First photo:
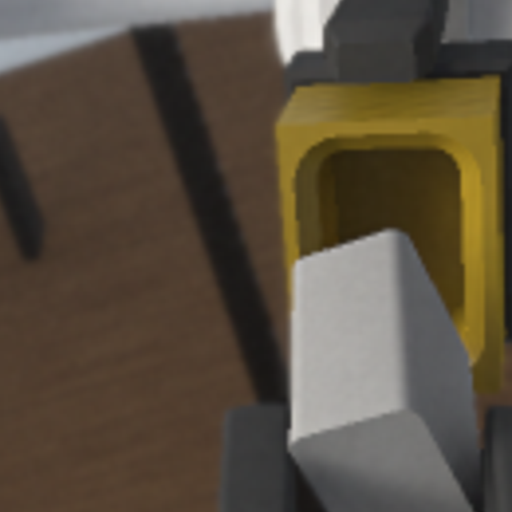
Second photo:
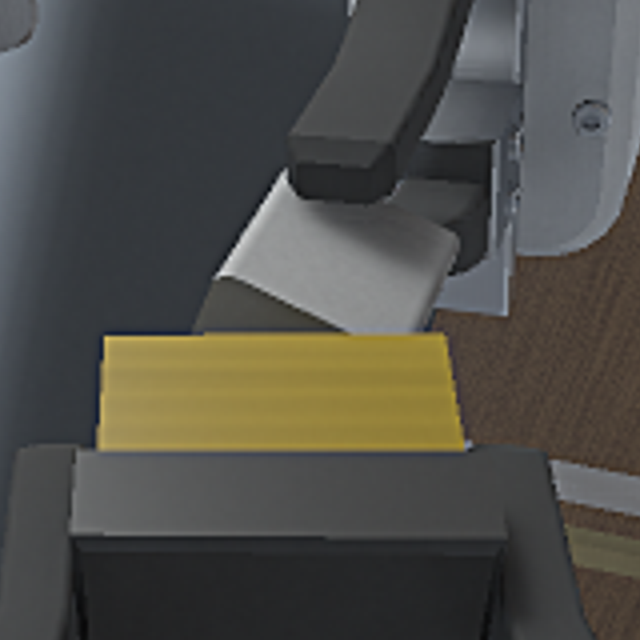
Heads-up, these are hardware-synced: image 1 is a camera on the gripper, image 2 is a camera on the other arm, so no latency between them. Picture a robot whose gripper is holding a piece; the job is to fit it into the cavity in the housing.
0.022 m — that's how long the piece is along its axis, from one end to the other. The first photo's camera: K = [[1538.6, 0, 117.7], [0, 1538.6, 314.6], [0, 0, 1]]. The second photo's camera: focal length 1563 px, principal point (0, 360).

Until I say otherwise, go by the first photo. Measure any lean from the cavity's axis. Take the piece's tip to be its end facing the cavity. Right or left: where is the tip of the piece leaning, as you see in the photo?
left

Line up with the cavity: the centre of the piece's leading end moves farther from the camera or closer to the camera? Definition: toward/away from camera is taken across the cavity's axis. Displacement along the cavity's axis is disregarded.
closer

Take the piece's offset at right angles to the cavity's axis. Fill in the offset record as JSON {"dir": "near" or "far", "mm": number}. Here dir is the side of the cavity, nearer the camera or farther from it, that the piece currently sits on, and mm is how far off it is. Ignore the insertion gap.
{"dir": "far", "mm": 2.2}

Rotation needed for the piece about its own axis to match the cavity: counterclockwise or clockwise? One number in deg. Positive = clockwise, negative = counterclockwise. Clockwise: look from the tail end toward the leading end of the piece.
18

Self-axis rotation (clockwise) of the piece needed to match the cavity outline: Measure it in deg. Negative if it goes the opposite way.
18

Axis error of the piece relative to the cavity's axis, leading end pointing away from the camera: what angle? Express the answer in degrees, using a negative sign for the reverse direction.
-17

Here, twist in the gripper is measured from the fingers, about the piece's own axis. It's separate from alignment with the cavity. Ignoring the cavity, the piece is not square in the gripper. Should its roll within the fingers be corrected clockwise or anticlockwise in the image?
Clockwise
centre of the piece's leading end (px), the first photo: (383, 316)
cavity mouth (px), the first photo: (389, 261)
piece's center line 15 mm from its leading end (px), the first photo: (388, 437)
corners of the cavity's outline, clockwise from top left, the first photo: (312, 156), (458, 151), (465, 362), (326, 362)
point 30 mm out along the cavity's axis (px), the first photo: (352, 400)
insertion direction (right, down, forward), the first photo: [0.25, -0.39, 0.88]
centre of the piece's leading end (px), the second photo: (292, 358)
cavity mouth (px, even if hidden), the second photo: (269, 419)
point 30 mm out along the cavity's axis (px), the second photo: (258, 209)
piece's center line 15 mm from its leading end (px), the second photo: (338, 272)
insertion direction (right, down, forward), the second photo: [-0.09, 0.68, -0.73]
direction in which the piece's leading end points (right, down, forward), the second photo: [-0.43, 0.56, -0.71]
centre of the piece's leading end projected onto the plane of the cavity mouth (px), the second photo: (296, 420)
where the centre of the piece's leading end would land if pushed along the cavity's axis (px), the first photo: (391, 284)

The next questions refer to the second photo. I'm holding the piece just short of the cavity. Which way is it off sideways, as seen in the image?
Right.

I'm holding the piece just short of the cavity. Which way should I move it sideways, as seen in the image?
Left.

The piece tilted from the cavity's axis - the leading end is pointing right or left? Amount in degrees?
19° left

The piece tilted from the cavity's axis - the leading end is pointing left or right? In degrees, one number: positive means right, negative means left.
-19
